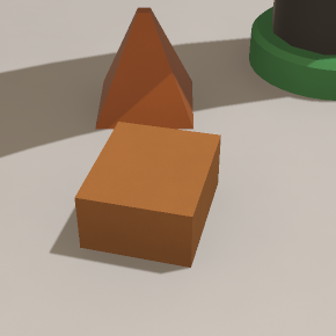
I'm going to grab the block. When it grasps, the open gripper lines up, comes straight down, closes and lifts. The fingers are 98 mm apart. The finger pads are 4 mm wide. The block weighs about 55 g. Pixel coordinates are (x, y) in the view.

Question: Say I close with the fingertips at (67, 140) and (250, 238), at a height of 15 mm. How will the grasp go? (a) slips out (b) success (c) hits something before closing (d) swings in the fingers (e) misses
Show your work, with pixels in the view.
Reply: Way in: clear.
The fingers overlap it by 10 mm from their tips.
Width at the pads: 51 mm
Once gripped, the pads press on it about 25° from head-on.
Weight: about 55 g
Center of mass: (152, 190), 1 mm horizontally from the middle of where it's gripped
The pads can hold that.
Answer: b
